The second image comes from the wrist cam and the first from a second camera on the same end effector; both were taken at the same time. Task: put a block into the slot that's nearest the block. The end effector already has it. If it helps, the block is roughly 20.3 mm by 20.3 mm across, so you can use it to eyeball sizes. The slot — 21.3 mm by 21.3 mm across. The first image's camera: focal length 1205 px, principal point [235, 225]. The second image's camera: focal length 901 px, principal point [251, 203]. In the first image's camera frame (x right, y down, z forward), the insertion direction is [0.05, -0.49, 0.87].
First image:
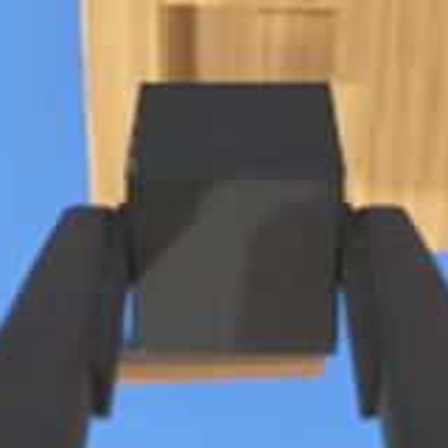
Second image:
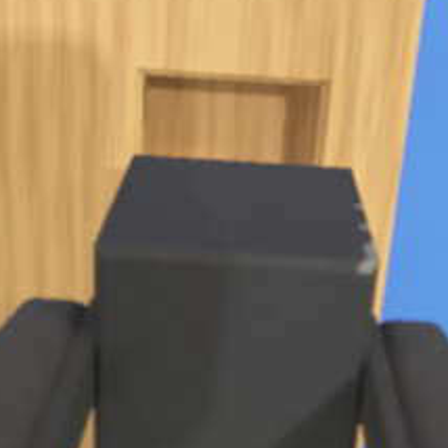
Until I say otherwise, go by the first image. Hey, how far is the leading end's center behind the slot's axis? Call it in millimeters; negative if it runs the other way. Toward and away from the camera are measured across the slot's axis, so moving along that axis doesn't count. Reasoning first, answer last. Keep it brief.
The first image: leading end at [235, 165], slot at [249, 88]
The second image: leading end at [236, 258], slot at [227, 167]
Let g be the gap along the axis, d the offset away from the first image's camera, and s the offset to the right in the first image
s ≈ -0.7 mm
In the first image it looks 8.5 mm out along the axis: 0.39 g + 0.92 d + 0.01 s = 8.5
In the second image it looks 8.8 mm out along the axis: 0.32 g - 0.93 d - 0.18 s = 8.8
Solving: g = 24.2 mm, d = -1.0 mm
Final answer: -1.0
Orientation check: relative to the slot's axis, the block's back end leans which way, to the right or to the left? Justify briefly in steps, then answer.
Leading end at [235, 165]
20 mm back along its center line: [235, 258]
If it were straight, that would be at [224, 258]
The difference has a component of 10.3 px to the right
At about 10.37 px/mm, that's 10.3 / 10.37 = 1.0 mm
Its back end leans asin(1.0 / 20) = 3° that way, so its leading end points to the left
Final answer: right
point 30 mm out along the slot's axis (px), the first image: [237, 197]
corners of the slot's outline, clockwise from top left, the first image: [165, 6], [336, 11], [327, 166], [168, 161]
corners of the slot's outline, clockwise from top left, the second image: [142, 76], [323, 87], [305, 251], [137, 243]
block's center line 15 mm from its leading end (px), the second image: [231, 333]
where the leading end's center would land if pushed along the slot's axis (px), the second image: [231, 175]
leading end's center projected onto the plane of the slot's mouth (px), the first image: [244, 81]
